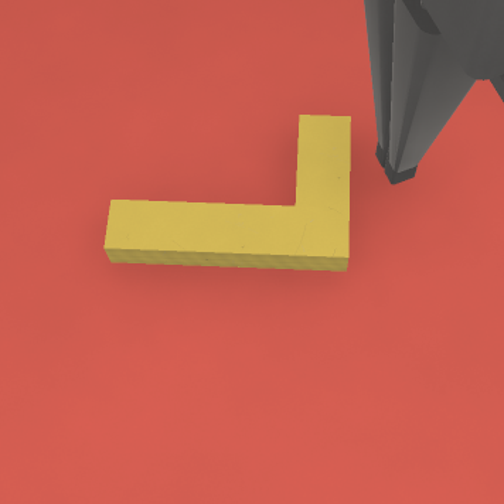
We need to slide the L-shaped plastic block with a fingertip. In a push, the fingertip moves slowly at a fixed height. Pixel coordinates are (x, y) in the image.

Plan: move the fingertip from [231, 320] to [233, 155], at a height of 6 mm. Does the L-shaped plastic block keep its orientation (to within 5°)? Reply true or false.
false
